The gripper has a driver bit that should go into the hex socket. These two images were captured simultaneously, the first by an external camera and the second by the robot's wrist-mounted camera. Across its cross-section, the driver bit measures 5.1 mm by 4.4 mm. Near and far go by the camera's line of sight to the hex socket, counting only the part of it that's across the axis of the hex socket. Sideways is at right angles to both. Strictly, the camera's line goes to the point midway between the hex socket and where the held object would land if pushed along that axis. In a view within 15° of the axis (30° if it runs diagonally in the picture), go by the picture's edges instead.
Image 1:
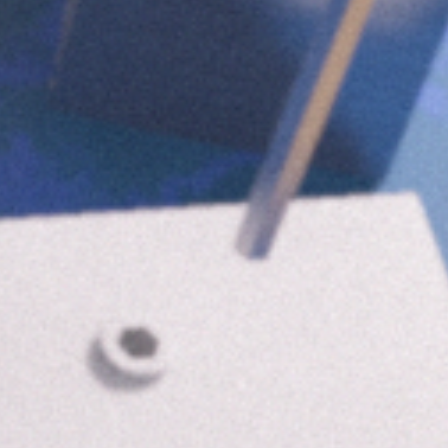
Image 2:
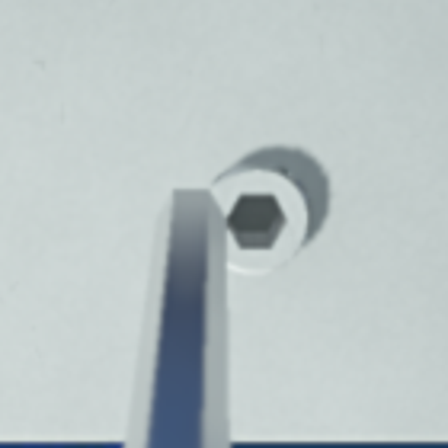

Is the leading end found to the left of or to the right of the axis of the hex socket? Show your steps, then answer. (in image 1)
Leading end at (250, 248), hex socket at (138, 342)
Gap along the axis ≈ 26.6 mm
Pushed straight in, it lands at (201, 381)
Its miss has a component of 72.6 px to the right
Scale that way ≈ 8.27 px/mm
Offset = 72.6 / 8.27 = 8.8 mm
Final answer: right
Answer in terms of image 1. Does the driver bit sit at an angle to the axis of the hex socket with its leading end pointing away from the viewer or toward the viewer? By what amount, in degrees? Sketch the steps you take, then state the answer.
If it were straight, the driver bit would be seen about 41° from end-on
It's seen about 43° from end-on
Its tail end leans 43 - 41 = 2° away from the viewer, so its leading end points toward the viewer
Final answer: toward, 2°
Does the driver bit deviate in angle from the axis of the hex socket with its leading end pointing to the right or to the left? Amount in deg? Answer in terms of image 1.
left, 1°
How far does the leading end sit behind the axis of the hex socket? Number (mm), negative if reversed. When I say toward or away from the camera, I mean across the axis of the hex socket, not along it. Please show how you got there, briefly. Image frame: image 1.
Image 1: leading end at (250, 248), hex socket at (138, 342)
Image 2: leading end at (191, 217), hex socket at (256, 221)
Let g be the gap along the axis, d the offset away from image 1's camera, and s the offset to the right in image 1
s ≈ 8.8 mm
In image 1 it looks 14.7 mm out along the axis: 0.63 g + 0.78 d - 0.01 s = 14.7
In image 2 it looks -4.5 mm across the axis (right is positive): -0.69 d - 0.72 s = -4.5
Solving: g = 26.8 mm, d = -2.7 mm
Final answer: -2.7
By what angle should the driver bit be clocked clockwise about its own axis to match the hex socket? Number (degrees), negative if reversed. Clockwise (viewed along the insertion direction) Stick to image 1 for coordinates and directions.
0
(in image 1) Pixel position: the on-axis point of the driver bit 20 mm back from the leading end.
(296, 135)
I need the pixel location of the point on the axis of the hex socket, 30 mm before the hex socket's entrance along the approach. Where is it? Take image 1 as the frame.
(190, 190)
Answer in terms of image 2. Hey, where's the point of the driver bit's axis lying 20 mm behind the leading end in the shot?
(186, 301)
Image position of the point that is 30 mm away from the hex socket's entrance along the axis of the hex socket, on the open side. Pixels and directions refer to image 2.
(279, 319)
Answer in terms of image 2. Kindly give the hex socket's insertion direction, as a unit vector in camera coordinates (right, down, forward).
[0.00, -0.44, 0.90]
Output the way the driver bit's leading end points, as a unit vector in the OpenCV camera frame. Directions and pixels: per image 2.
[0.03, -0.46, 0.89]
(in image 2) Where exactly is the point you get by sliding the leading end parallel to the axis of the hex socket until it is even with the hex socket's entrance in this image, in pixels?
(186, 146)
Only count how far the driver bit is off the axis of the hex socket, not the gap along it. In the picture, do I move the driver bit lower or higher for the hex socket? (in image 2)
Move it lower in the picture.
